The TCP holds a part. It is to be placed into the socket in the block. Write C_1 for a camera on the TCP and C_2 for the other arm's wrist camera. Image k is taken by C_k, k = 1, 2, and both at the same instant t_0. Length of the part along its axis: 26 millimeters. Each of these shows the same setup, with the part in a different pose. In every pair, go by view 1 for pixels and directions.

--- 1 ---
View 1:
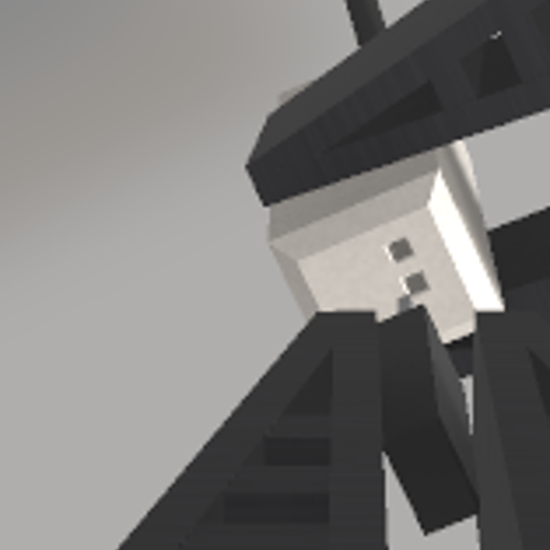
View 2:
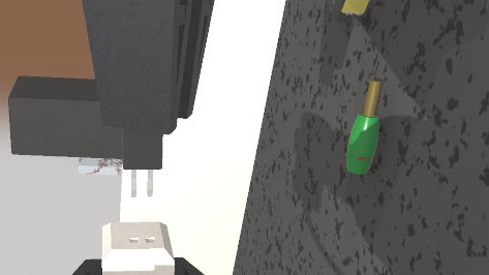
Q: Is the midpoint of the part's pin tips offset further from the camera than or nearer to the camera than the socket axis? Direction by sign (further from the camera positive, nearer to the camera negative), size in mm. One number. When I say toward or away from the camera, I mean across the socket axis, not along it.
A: 0.1
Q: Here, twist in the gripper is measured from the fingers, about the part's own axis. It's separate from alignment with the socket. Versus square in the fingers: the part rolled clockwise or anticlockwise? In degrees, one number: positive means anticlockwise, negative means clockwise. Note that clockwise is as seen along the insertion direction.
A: 24
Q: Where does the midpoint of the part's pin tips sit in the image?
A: (413, 319)
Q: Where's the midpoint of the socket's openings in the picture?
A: (407, 267)

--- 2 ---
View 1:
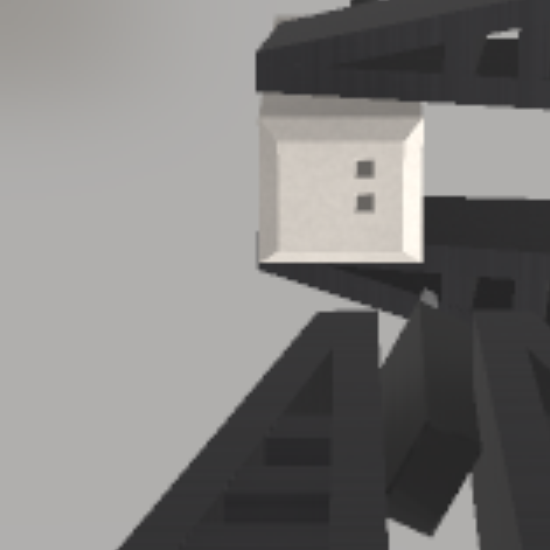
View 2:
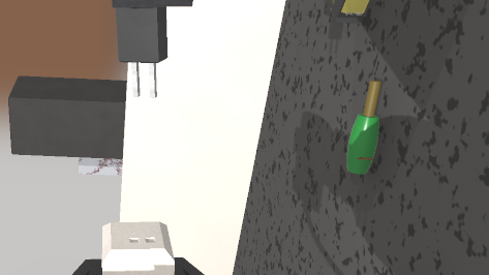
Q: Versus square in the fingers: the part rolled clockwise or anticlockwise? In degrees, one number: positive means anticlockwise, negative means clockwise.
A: -27
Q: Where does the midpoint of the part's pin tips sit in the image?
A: (417, 314)
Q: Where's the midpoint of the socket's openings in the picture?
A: (364, 185)

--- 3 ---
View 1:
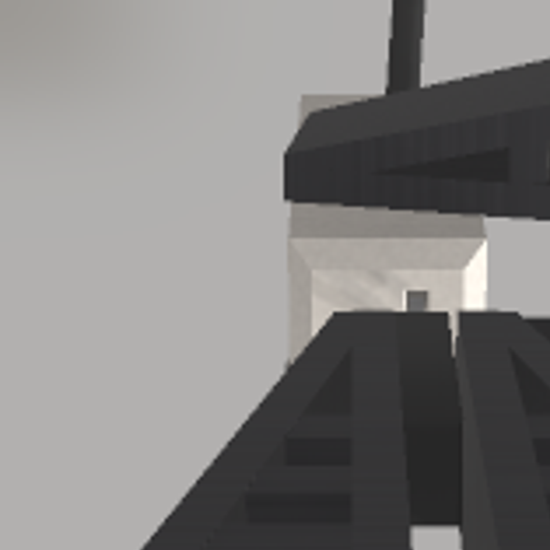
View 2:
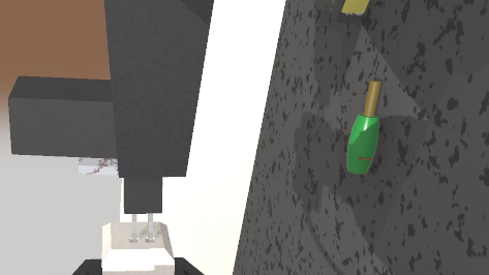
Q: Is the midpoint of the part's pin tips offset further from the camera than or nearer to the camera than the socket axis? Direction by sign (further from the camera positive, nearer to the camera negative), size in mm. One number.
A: 0.0
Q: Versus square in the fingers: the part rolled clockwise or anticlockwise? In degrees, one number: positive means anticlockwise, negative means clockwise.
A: 0
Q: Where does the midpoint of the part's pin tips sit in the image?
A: (416, 324)
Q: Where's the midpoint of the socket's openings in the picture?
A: (416, 321)

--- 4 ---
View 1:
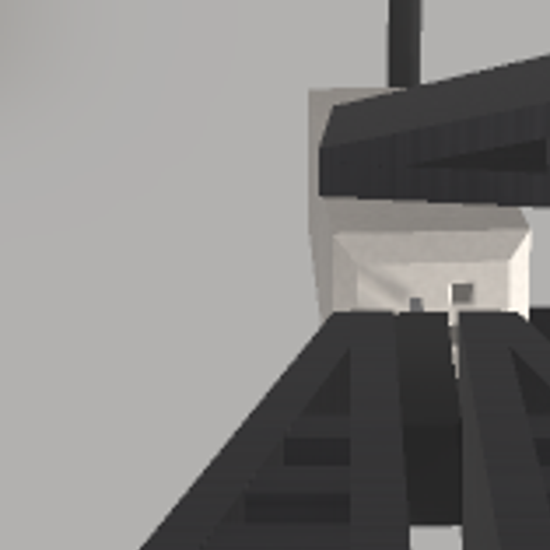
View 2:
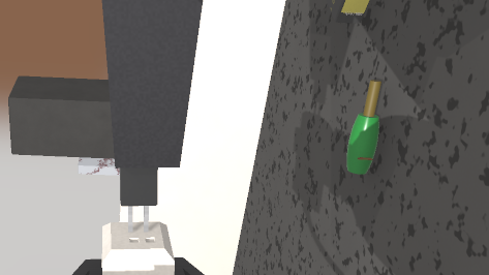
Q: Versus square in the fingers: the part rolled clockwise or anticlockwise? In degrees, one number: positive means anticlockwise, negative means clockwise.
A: 2
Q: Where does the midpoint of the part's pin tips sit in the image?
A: (416, 324)
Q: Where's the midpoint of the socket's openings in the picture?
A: (461, 314)
